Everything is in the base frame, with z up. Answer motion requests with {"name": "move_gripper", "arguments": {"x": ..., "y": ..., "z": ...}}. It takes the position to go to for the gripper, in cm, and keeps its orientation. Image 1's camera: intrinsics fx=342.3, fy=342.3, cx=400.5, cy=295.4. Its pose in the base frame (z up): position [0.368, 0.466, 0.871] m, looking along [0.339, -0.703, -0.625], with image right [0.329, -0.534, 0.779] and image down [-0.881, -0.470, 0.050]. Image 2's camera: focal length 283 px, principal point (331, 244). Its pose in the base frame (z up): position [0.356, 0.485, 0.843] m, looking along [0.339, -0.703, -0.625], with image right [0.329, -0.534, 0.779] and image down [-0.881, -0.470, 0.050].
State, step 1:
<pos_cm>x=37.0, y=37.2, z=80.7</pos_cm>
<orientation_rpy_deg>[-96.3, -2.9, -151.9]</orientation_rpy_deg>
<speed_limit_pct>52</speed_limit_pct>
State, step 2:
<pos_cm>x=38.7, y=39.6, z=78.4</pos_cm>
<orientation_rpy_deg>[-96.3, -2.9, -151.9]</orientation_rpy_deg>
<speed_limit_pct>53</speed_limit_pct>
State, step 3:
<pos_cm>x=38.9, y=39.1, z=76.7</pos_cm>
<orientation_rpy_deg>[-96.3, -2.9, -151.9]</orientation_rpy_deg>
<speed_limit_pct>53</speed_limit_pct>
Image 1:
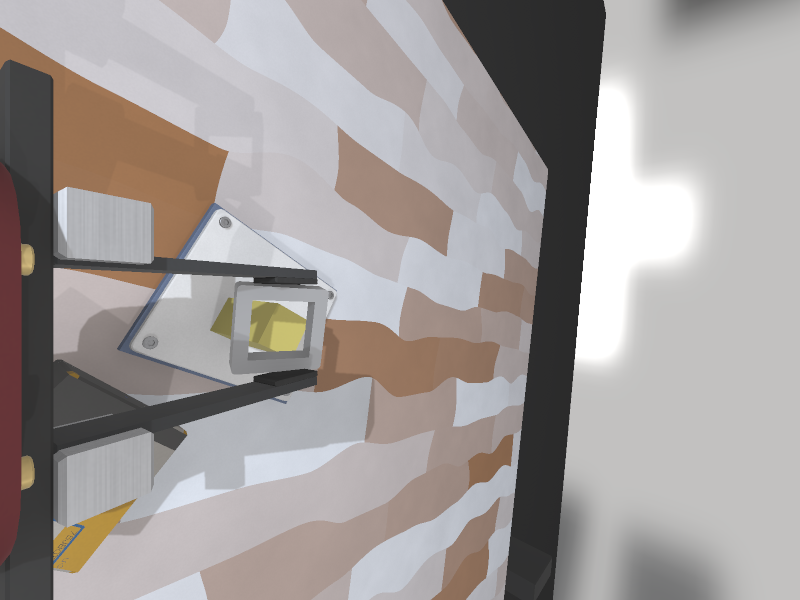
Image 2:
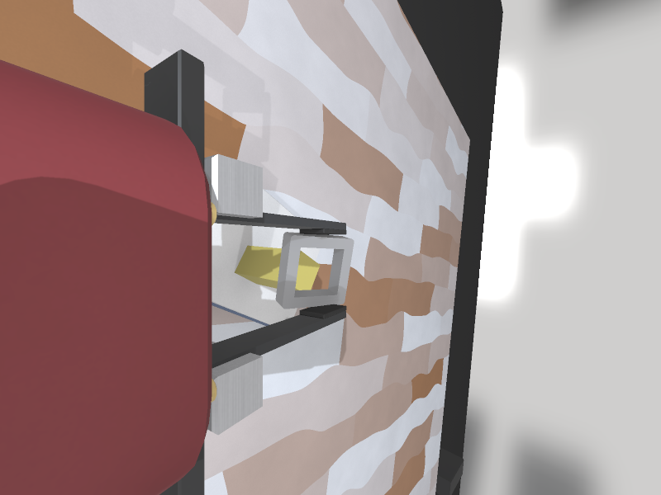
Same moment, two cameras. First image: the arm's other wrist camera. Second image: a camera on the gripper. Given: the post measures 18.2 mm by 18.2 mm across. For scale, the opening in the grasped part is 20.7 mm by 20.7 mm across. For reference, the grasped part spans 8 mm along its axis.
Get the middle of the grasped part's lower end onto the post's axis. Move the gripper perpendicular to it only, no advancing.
{"name": "move_gripper", "arguments": {"x": 39.1, "y": 37.5, "z": 76.7}}
